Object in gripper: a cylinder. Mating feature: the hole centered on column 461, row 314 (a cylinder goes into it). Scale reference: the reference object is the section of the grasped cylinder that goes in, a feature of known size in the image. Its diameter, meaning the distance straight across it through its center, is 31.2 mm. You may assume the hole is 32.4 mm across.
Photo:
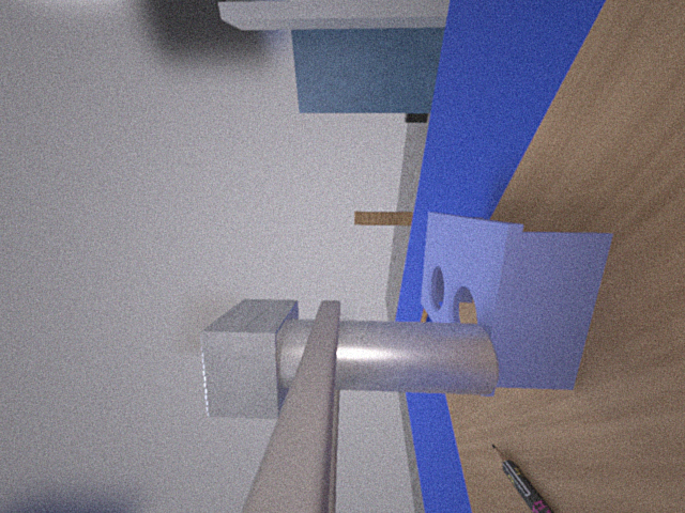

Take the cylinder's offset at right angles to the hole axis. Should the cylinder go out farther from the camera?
Yes
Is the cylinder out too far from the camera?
No
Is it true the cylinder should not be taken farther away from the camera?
No
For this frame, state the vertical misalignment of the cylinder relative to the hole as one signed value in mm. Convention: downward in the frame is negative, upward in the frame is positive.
-21 mm
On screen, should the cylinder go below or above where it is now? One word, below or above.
above
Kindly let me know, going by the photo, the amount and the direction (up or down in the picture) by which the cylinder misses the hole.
Down, 21 mm
